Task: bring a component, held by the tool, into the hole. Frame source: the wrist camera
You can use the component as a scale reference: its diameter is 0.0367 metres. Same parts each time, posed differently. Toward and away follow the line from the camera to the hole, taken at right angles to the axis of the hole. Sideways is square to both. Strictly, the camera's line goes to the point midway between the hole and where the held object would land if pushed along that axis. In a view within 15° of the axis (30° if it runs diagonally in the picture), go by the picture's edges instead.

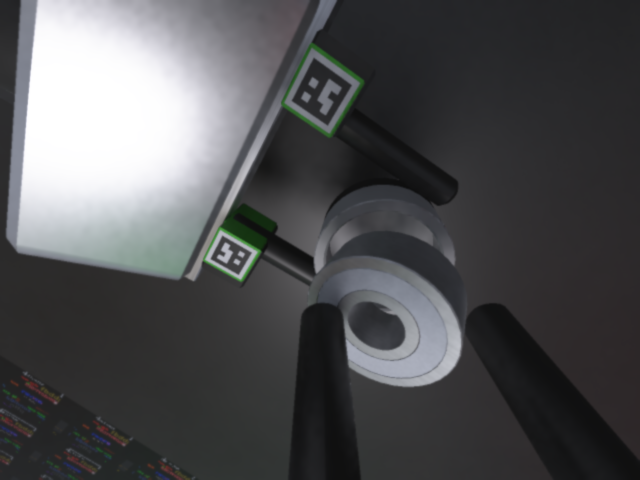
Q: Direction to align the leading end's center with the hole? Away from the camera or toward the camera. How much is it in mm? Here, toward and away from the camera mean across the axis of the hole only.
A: 2 mm away
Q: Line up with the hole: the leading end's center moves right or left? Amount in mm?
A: 2 mm left
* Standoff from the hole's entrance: 17 mm

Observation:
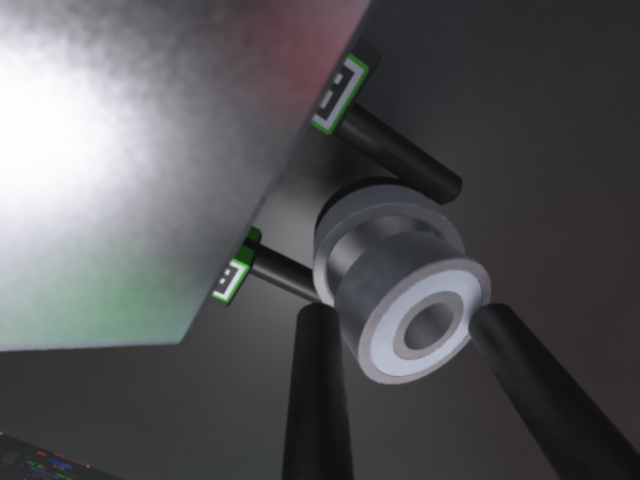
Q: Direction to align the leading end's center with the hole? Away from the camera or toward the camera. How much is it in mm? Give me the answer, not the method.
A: 0 mm
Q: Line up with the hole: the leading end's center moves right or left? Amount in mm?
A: 0 mm
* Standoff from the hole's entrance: 9 mm

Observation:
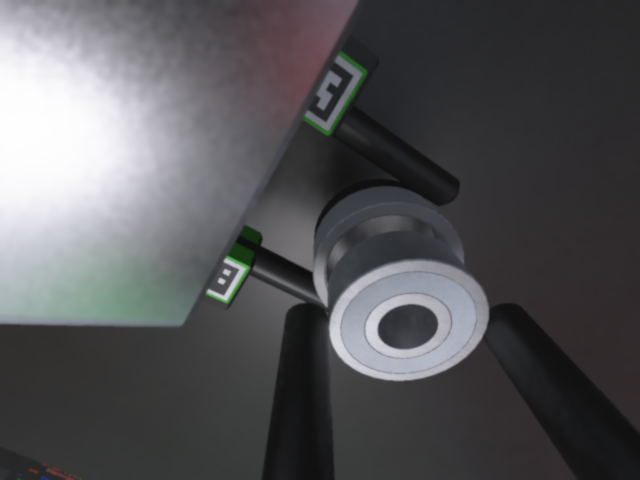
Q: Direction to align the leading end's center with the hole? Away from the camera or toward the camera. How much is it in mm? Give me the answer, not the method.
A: 0 mm
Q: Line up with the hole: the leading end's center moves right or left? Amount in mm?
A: 0 mm
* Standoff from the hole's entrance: 9 mm

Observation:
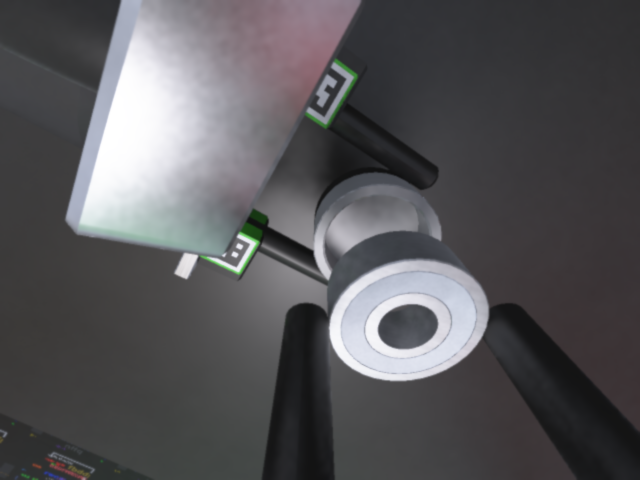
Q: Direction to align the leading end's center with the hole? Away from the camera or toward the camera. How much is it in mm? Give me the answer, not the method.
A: 0 mm
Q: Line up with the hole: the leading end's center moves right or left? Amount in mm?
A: 0 mm
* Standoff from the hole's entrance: 26 mm

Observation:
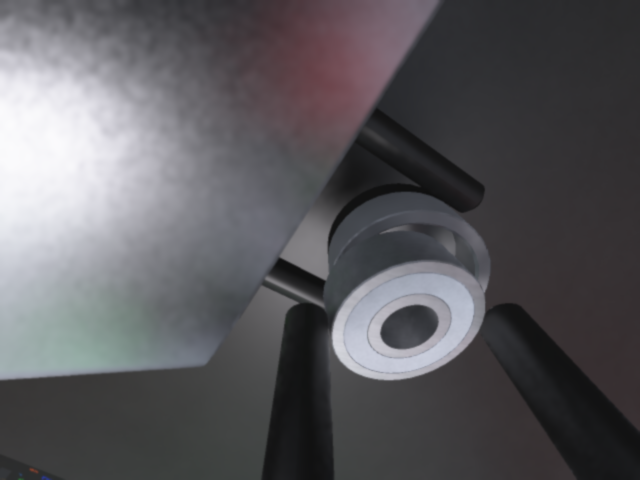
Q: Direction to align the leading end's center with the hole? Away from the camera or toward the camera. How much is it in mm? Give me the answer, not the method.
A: 3 mm away
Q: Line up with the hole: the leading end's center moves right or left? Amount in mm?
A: 5 mm right
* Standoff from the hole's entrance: 3 mm

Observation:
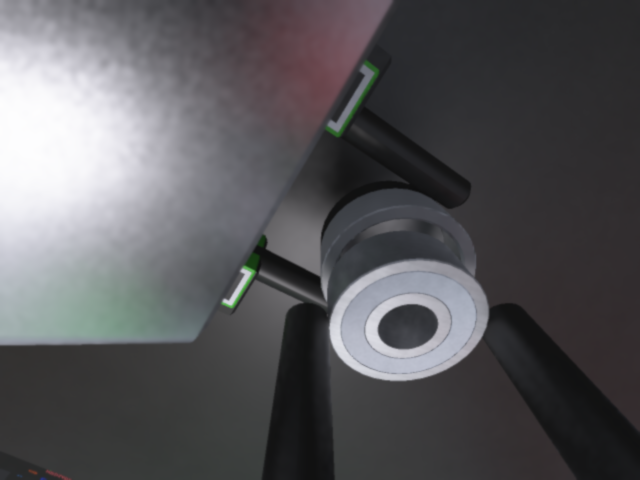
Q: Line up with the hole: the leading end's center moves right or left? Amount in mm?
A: 2 mm right
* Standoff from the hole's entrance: 6 mm

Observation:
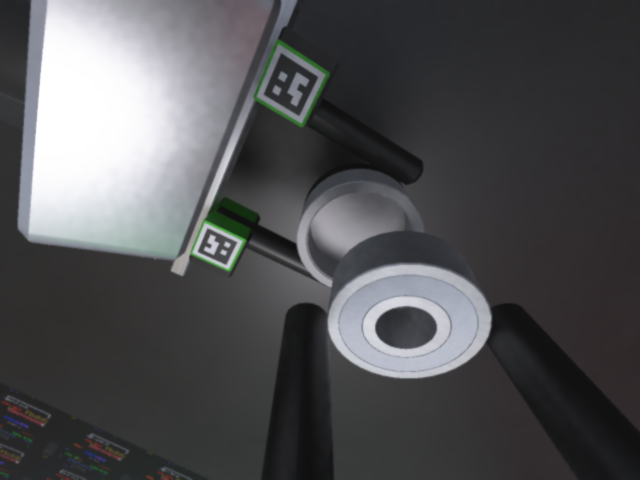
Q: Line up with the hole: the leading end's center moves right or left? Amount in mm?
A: 9 mm left
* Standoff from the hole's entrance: 26 mm
